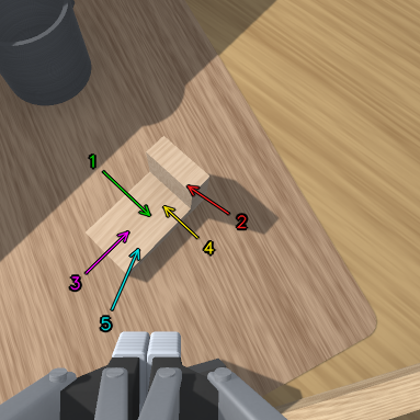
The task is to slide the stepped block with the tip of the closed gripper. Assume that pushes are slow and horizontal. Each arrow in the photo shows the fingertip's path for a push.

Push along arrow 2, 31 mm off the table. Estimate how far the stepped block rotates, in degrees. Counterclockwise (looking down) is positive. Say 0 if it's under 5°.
20
